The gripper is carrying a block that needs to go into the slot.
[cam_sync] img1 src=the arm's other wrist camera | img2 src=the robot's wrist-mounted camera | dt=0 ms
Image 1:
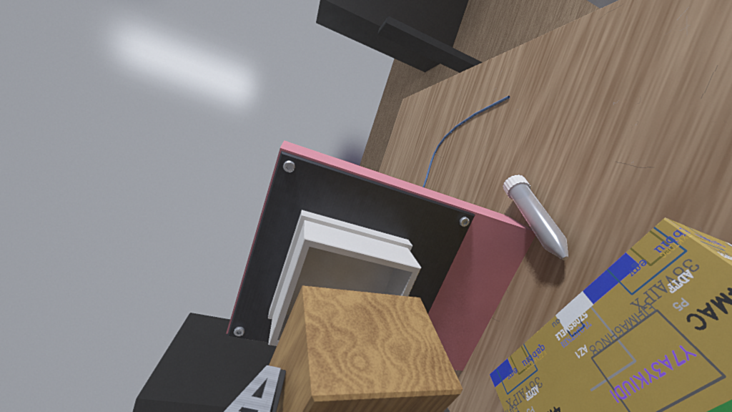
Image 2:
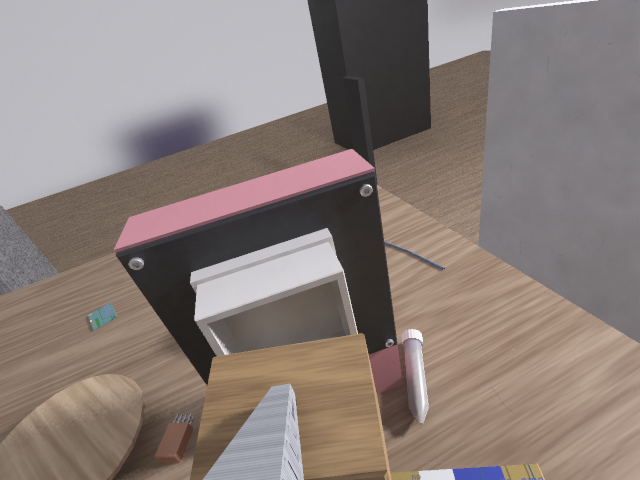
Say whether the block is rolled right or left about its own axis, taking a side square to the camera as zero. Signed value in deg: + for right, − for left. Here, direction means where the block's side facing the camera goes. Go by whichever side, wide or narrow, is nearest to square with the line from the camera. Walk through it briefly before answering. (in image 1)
Across its leading end, its midline runs from (285, 328) to (392, 333)
Square to the camera, that would run from (285, 345) to (397, 317)
So it's rolled about 27° right
So: 27
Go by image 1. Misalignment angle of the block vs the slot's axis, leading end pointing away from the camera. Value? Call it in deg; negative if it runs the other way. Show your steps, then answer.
If it were straight, the block would be seen about 41° from end-on
It's seen about 57° from end-on
Its rear end leans 57 - 41 = 16° away from the camera, so its leading end points toward the camera
So: -16
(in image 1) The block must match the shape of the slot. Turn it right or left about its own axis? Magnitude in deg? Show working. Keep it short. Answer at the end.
Across its leading end, its midline runs from (285, 328) to (392, 333)
Matched to the slot, that would run from (286, 328) to (391, 333)
So it's rolled about 1° left
So: right, 1°
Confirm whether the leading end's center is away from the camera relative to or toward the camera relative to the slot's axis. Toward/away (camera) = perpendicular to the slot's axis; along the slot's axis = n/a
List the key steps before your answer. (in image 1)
Image 1: leading end at (342, 331), slot at (345, 306)
Image 2: leading end at (304, 377), slot at (290, 344)
Let g be the gap along the axis, d the offset away from image 1's camera, and s the offset to the right in image 1
s ≈ -2.8 mm
In image 1 it looks 8.9 mm out along the axis: 0.6 g + 0.8 d + 0.01 s = 8.9
In image 2 it looks 2.0 mm across the axis (right is positive): -0.84 d + 0.55 s = 2.0
Solving: g = 20.5 mm, d = -4.2 mm
So: toward
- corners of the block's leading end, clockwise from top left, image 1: (303, 285), (416, 297), (371, 364), (270, 364)
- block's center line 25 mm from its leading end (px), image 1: (355, 397)
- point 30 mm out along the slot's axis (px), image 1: (354, 356)
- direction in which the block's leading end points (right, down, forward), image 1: [-0.23, -0.55, 0.80]
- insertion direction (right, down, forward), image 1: [-0.18, -0.32, 0.93]
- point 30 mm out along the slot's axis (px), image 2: (306, 411)
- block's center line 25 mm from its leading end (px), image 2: (306, 458)
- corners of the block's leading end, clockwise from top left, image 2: (217, 356), (361, 333), (374, 395), (262, 411)
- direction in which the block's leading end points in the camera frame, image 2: [-0.05, -0.69, 0.72]
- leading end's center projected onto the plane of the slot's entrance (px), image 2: (293, 335)
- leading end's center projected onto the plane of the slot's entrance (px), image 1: (337, 300)
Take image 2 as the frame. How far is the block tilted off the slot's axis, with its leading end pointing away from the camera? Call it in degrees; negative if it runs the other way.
-10
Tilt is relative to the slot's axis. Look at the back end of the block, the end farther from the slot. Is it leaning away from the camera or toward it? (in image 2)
Away
